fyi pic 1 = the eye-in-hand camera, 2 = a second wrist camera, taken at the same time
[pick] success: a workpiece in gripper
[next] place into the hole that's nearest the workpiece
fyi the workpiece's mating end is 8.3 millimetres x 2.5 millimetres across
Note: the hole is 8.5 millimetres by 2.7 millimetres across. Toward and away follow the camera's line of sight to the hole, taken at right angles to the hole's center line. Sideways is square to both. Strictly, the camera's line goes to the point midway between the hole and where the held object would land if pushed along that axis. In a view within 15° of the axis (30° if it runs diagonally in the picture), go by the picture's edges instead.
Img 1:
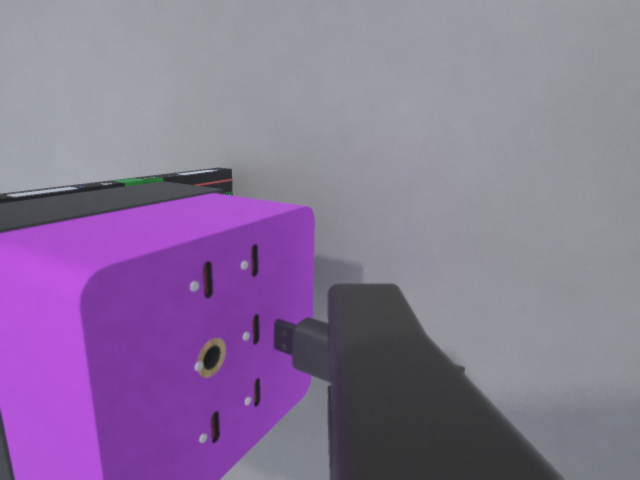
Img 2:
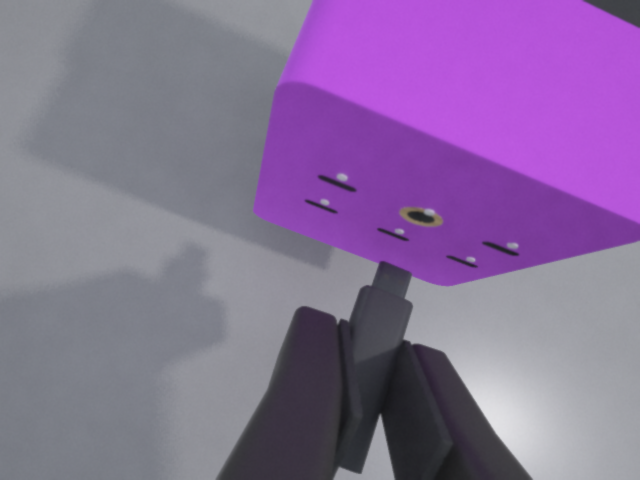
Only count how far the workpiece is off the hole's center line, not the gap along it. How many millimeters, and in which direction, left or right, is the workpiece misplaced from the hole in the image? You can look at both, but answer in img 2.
2.9 mm, right
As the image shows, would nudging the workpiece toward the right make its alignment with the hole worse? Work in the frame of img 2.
Yes
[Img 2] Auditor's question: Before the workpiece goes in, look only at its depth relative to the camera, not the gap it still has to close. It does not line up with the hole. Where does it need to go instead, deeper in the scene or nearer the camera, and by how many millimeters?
Deeper in the scene, 1.8 mm
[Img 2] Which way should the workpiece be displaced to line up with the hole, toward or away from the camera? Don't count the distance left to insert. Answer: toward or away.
away
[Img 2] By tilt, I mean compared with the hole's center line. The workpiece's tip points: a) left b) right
b
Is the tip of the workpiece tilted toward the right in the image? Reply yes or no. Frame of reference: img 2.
yes
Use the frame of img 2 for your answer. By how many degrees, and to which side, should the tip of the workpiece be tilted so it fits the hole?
2° to the left
